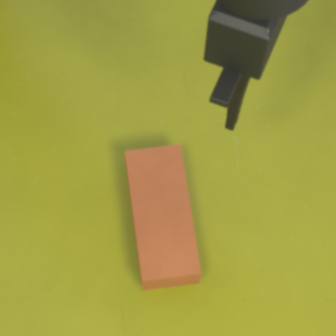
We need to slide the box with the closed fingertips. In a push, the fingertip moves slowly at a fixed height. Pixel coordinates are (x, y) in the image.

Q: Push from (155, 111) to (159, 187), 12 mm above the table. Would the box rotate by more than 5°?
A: No
